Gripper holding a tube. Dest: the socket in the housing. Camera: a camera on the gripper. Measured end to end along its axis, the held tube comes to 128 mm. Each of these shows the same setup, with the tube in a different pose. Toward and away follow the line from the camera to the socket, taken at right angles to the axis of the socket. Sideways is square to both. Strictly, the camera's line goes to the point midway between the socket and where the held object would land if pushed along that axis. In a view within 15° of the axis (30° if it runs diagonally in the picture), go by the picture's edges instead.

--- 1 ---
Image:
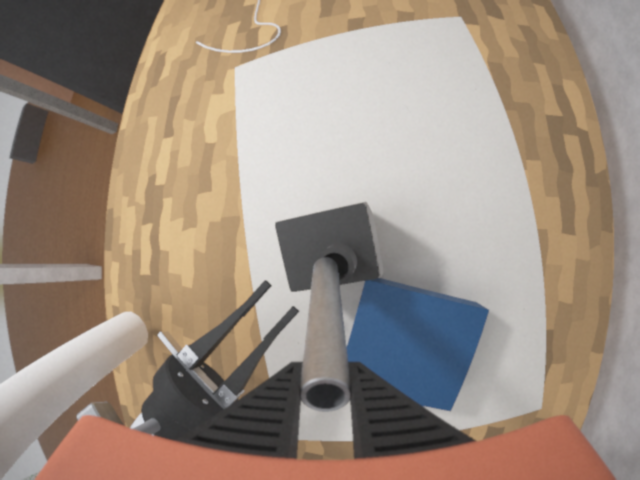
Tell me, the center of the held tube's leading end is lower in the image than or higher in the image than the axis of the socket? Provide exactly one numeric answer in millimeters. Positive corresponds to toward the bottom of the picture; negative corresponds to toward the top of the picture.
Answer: 1.3
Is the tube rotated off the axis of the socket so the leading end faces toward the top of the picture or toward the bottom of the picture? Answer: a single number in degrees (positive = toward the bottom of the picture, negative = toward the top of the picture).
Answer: -8
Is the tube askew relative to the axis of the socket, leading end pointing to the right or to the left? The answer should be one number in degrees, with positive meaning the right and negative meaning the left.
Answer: -12
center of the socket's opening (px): [334, 266]
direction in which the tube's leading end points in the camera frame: [0.00, -0.26, 0.97]

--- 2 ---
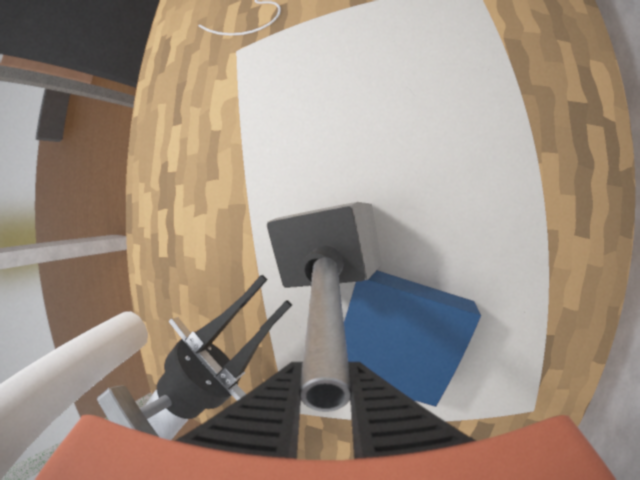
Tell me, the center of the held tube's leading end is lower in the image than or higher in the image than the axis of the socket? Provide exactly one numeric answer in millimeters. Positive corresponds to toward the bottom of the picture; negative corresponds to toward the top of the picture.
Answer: -5.0
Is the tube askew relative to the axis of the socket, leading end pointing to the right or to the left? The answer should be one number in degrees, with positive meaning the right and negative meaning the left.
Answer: -18
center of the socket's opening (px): [317, 271]
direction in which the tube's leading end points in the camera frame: [0.00, -0.26, 0.97]

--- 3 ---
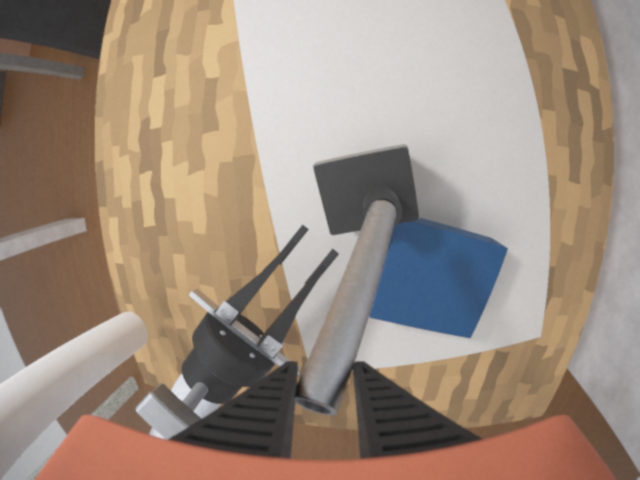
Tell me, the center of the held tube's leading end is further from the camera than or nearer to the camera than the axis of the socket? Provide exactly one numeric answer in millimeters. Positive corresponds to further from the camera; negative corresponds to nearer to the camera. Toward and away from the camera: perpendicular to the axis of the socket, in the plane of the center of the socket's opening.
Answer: -9.8
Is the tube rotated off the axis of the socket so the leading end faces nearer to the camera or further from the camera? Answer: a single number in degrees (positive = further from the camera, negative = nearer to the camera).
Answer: -13
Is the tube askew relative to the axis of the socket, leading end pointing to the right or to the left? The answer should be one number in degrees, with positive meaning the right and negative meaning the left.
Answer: 17
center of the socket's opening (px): [382, 212]
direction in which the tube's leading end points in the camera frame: [0.33, -0.63, 0.71]

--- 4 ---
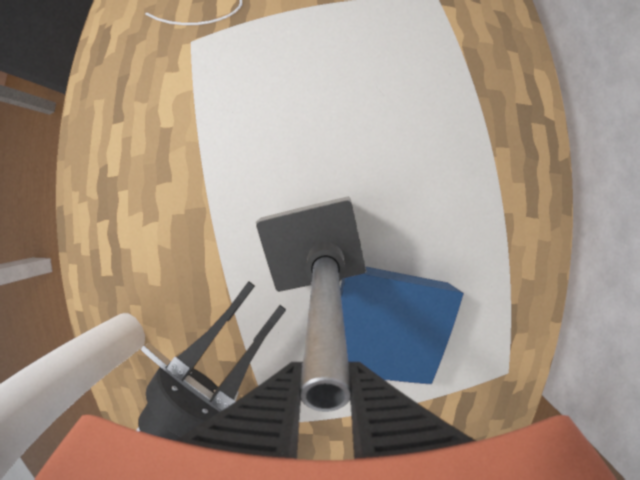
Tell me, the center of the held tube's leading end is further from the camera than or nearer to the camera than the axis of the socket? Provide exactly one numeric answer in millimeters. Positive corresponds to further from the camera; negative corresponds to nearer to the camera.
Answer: 0.0
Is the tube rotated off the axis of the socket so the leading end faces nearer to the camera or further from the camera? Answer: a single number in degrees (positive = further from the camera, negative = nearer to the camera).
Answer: 0
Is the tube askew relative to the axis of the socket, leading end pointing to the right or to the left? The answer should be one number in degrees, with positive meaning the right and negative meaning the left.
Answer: 0
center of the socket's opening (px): [325, 268]
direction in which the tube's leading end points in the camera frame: [0.00, -0.26, 0.97]

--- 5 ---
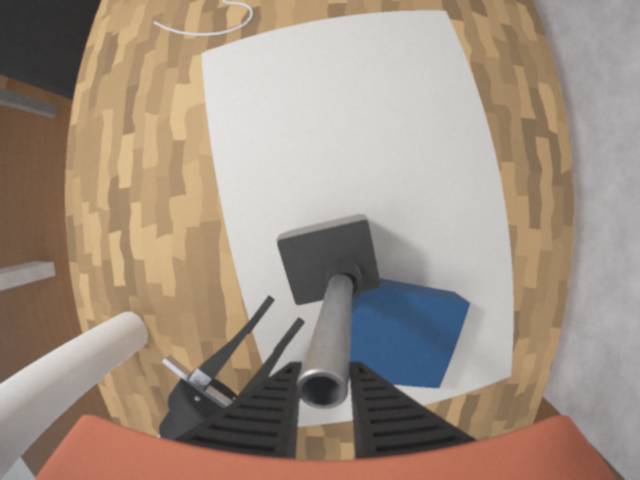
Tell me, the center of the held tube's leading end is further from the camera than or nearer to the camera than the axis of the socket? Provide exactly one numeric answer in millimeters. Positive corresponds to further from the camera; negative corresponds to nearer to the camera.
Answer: -4.4
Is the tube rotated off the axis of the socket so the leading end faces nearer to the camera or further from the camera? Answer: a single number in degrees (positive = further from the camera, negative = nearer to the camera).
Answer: 8
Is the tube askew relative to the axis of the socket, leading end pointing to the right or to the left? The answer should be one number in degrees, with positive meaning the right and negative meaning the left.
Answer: 5
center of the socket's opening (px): [344, 285]
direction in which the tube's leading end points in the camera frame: [0.10, -0.13, 0.99]

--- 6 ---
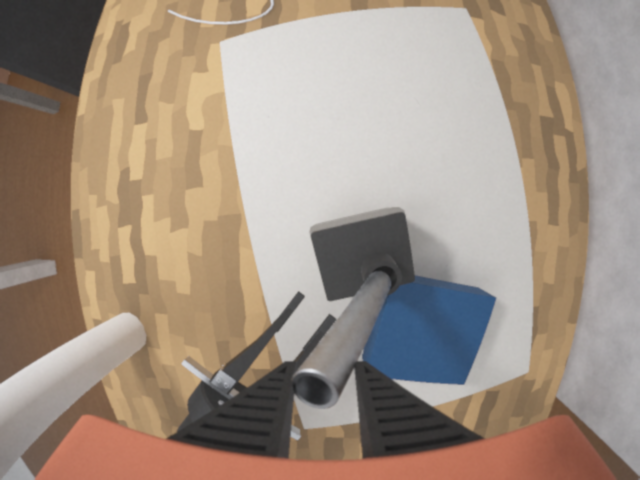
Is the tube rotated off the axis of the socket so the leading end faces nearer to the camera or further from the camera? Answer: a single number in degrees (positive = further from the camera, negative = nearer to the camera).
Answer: 14
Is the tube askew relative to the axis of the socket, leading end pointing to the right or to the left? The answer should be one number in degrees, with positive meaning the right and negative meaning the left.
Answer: 16
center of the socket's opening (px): [383, 279]
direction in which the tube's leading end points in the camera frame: [0.34, -0.16, 0.93]

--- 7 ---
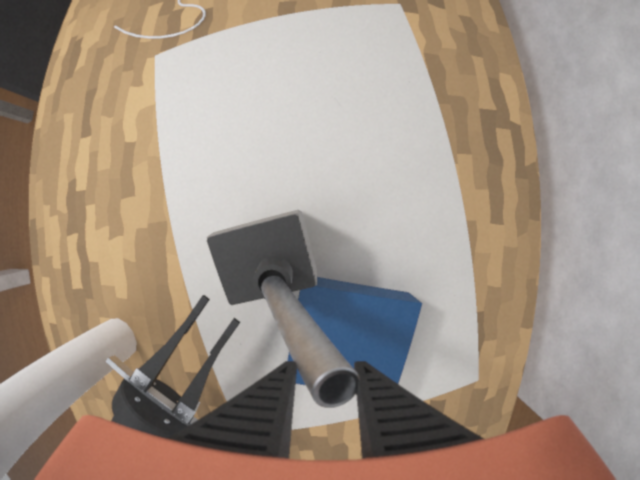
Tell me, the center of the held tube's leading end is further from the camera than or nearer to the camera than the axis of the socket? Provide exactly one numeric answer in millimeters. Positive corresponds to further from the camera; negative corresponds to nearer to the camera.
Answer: 2.0
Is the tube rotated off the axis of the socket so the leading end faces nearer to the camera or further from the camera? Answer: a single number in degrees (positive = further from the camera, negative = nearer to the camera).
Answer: 10
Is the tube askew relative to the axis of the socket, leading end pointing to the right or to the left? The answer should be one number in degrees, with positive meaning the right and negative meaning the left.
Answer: -13
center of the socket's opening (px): [271, 283]
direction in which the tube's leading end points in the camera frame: [-0.34, -0.13, 0.93]

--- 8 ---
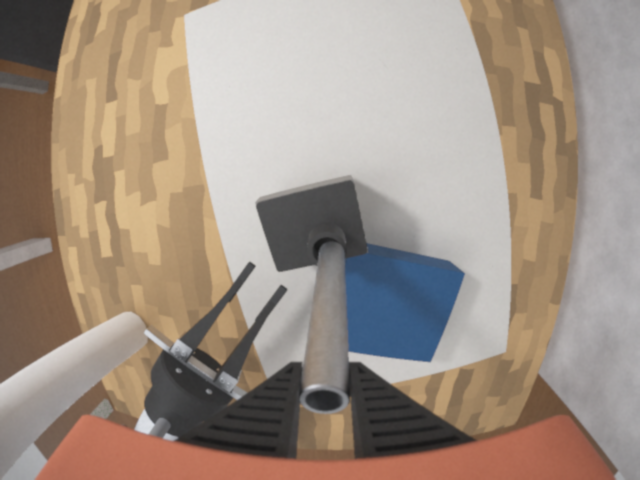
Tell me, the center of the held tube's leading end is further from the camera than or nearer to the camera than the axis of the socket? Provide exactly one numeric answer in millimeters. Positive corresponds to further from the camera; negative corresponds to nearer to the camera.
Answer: 0.7
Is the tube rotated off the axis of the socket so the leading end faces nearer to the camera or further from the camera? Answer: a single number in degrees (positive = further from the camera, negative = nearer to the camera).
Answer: 0
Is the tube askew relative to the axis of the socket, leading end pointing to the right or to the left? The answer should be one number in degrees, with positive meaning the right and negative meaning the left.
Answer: 2
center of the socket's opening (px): [326, 250]
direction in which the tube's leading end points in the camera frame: [0.04, -0.37, 0.93]
